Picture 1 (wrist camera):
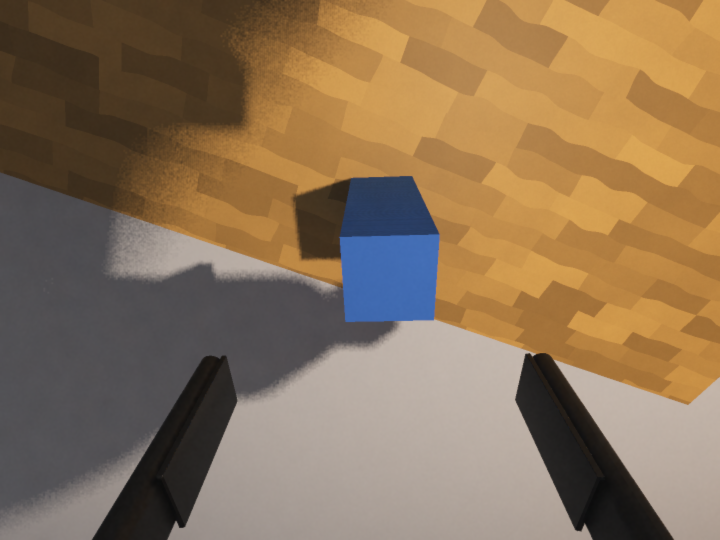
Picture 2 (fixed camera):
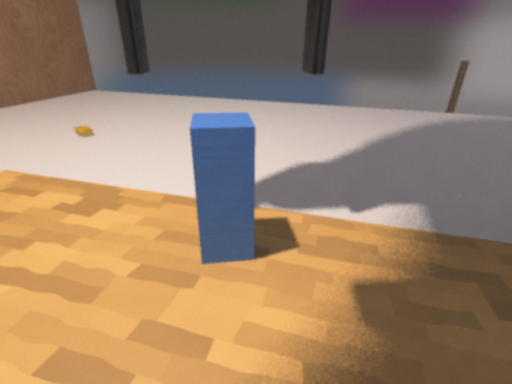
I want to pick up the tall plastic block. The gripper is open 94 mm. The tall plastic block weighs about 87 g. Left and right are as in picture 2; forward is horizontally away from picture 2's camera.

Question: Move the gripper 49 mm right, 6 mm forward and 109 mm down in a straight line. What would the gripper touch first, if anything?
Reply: The tall plastic block
